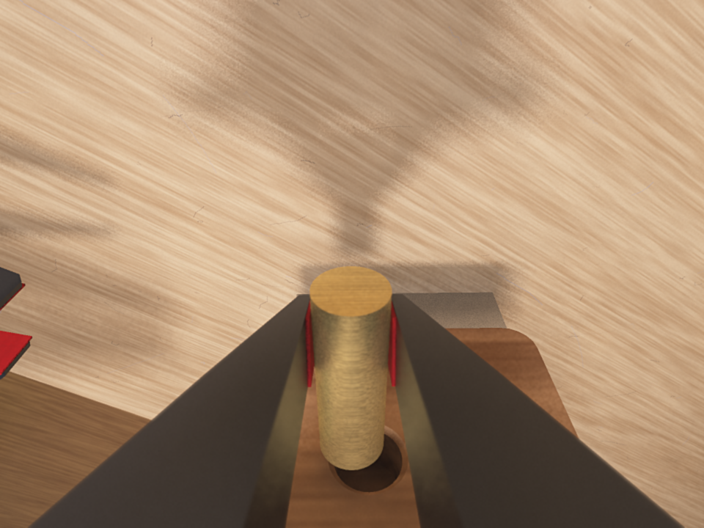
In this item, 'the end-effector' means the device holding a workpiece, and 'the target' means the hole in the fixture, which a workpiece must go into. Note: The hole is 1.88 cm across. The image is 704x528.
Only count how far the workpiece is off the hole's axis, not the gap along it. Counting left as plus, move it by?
-4 mm

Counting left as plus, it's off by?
4 mm
